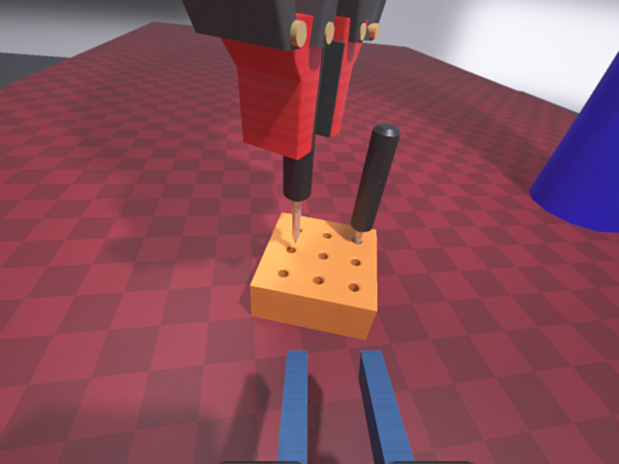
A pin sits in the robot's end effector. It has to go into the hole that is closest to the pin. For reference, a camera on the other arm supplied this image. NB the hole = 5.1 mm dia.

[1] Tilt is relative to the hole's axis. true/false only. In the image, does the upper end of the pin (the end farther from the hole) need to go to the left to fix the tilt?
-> false
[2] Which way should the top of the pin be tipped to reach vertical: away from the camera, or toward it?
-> away
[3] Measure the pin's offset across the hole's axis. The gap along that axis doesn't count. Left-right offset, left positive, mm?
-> -2.0 mm
